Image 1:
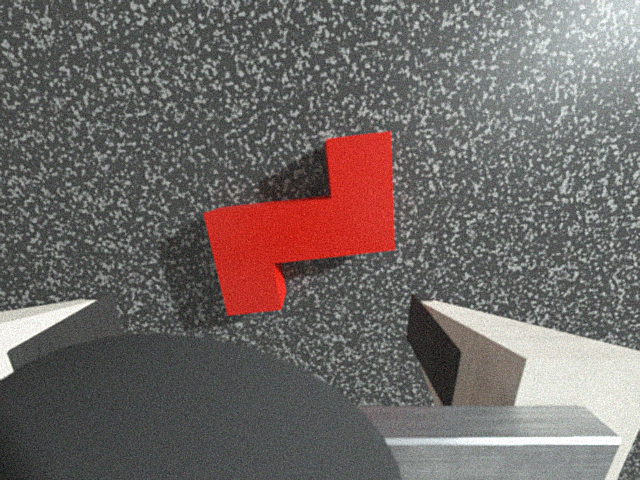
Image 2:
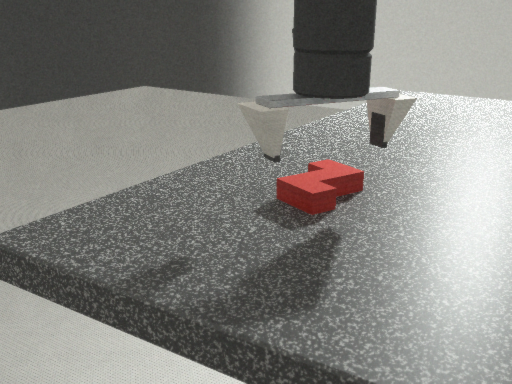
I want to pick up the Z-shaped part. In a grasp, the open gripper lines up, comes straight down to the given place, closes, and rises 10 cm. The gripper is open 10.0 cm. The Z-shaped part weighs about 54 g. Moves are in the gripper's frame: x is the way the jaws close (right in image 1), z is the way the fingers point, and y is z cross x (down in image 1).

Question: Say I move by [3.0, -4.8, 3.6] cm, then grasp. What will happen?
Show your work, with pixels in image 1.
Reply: Open fingertips: [231, 173] and [457, 176]
Their height above the table: 1.1 cm
Way in: clear.
The fingers overlap it by 0.8 cm from their tips.
Width at the pads: 2.8 cm
Once gripped, the pads press on it head-on.
Weight: about 54 g
Center of mass: [302, 227], 3.5 cm horizontally from the middle of where it's gripped
The pads can hold that.
Answer: It's held firmly, and lifts cleanly.

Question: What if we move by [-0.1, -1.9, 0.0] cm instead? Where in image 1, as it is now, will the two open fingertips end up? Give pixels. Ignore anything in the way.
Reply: [105, 264] and [411, 266]

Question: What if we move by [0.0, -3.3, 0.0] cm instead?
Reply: [98, 221] and [418, 224]
